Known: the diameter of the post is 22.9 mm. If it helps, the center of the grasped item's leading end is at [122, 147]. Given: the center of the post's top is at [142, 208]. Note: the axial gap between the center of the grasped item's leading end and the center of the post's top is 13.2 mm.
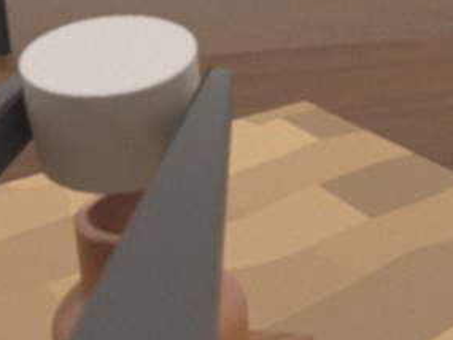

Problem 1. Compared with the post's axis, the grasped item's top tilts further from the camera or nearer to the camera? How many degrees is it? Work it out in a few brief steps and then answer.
If it were straight, the grasped item would be seen about 67° from end-on
It's seen about 57° from end-on
Its top leans 67 - 57 = 10° nearer to the camera, so its bottom points further from the camera
=> nearer, 10 deg

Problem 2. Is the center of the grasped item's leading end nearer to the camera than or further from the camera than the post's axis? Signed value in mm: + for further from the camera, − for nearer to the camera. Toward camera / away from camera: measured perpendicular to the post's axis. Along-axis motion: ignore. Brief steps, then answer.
Bottom at [122, 147], post at [142, 208]
Gap along the axis ≈ 13.2 mm
Pushed straight on, it lands at [129, 218]
Its miss has a component of 8.4 px nearer to the camera
Scale that way ≈ 2.7 px/mm
Offset = 8.4 / 2.7 = 3.1 mm
=> -3.1

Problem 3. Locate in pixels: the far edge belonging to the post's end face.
[139, 181]

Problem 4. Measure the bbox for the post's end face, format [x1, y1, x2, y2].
[76, 180, 206, 240]

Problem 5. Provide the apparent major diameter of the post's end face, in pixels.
131 px

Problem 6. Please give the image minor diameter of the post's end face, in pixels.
58 px

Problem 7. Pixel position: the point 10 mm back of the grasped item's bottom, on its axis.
[115, 94]

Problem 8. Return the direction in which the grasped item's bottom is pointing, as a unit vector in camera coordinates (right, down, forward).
[-0.01, 0.88, 0.47]

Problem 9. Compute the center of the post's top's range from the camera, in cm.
16.1 cm

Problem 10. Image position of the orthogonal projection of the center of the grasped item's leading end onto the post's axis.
[136, 138]
